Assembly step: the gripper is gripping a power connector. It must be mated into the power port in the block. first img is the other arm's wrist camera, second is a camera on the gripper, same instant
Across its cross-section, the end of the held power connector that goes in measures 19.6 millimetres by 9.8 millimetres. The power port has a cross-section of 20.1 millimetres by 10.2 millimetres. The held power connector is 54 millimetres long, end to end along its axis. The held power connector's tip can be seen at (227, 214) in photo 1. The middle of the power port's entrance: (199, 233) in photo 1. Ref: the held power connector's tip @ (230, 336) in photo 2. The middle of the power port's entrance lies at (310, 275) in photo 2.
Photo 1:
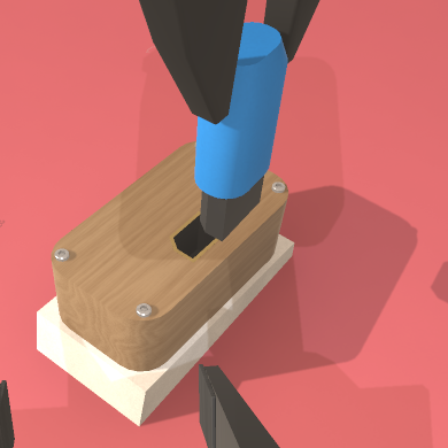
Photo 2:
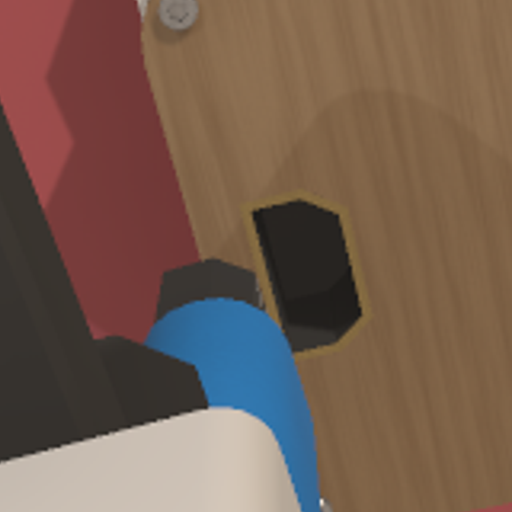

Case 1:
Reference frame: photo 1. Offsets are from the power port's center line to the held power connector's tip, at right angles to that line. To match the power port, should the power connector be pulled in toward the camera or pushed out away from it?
Pushed out
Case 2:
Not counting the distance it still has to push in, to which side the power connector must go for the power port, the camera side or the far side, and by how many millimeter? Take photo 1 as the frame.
To the far side, 6 mm.
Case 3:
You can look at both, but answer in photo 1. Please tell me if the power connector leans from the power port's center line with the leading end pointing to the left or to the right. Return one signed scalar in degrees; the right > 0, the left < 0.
1.4
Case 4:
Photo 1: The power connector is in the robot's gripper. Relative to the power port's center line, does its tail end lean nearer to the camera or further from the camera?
nearer
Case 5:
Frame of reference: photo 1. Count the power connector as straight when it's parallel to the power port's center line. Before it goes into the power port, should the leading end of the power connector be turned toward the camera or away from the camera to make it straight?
toward
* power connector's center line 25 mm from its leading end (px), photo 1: (235, 145)
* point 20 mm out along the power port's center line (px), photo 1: (205, 184)
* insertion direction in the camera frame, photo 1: [-0.03, 0.58, 0.82]
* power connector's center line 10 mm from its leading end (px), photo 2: (228, 373)
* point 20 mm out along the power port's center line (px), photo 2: (318, 347)
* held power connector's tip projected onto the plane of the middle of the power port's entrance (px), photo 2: (231, 282)
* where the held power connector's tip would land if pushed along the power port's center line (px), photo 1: (221, 250)
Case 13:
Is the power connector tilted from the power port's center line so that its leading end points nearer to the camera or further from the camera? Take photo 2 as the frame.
further
